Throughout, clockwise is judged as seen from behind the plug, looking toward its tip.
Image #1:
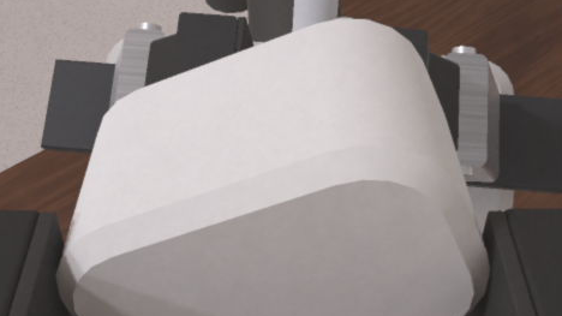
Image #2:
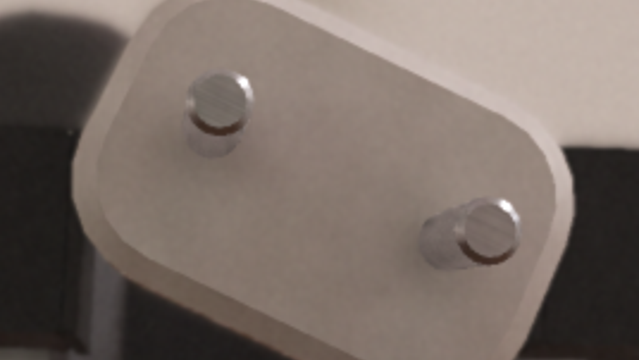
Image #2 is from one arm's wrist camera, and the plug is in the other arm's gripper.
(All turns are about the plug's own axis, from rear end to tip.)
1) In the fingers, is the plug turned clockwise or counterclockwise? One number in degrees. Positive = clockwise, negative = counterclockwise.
-24
